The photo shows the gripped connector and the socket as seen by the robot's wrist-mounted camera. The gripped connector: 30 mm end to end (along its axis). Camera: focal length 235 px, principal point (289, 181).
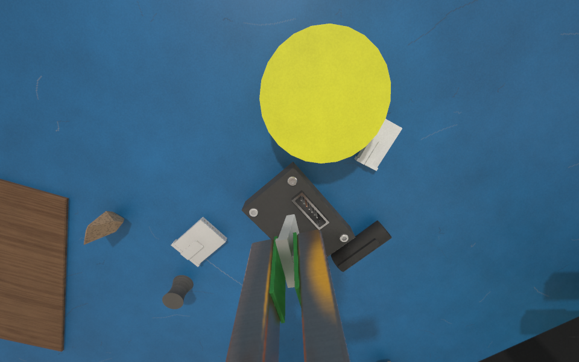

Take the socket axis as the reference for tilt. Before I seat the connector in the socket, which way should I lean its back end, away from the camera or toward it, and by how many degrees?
Away from the camera, by 5 degrees.
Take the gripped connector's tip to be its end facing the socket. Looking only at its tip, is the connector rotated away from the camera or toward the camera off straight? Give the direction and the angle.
Away from the camera, 5°
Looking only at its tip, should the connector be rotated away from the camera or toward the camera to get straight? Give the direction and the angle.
Toward the camera, 5°
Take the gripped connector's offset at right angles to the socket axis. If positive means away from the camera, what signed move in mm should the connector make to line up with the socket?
-7.9 mm
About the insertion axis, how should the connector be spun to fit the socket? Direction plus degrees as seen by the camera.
CCW 27°
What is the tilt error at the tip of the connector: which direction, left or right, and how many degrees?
Right, 7°
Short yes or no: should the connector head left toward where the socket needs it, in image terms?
No
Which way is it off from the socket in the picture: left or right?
Left
